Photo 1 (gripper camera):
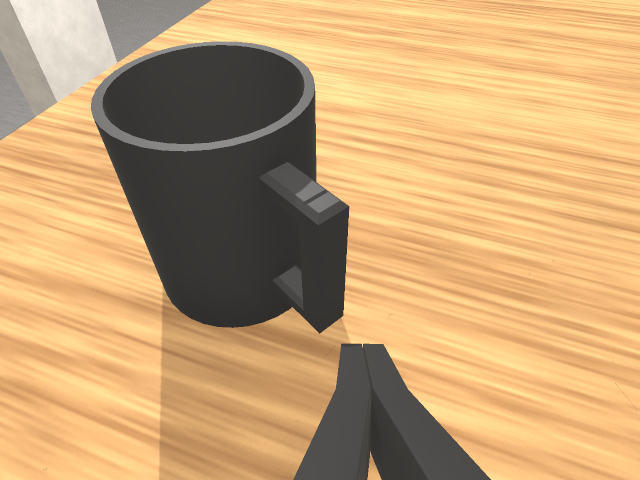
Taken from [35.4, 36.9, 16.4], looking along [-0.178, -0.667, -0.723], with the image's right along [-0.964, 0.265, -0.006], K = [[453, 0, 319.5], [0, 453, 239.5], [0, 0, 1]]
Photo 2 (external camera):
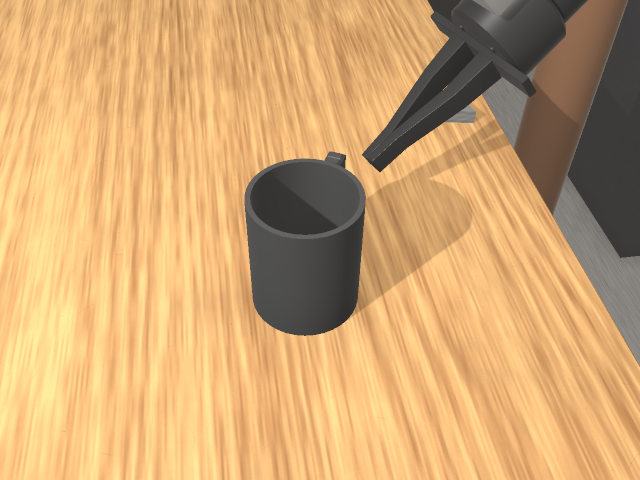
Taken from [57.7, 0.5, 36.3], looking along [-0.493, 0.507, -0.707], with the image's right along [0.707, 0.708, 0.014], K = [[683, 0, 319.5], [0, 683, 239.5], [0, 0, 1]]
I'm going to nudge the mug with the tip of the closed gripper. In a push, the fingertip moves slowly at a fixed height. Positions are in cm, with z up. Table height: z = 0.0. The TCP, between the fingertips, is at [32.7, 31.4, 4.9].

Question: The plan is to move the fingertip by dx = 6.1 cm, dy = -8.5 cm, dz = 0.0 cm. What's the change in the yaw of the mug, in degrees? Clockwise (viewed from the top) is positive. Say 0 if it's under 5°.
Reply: 31

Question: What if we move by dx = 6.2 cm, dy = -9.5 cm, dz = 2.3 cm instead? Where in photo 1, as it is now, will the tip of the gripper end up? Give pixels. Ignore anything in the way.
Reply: [114, 145]

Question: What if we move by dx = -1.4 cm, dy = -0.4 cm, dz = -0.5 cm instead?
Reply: [402, 354]

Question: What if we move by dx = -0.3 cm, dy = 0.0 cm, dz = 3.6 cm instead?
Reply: [384, 289]

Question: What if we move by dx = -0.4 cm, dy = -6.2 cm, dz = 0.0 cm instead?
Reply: [317, 219]

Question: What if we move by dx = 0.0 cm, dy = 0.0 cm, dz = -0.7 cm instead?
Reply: [360, 382]

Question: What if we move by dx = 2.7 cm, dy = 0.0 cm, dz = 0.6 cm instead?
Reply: [261, 386]

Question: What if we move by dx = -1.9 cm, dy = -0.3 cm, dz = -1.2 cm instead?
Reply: [414, 365]
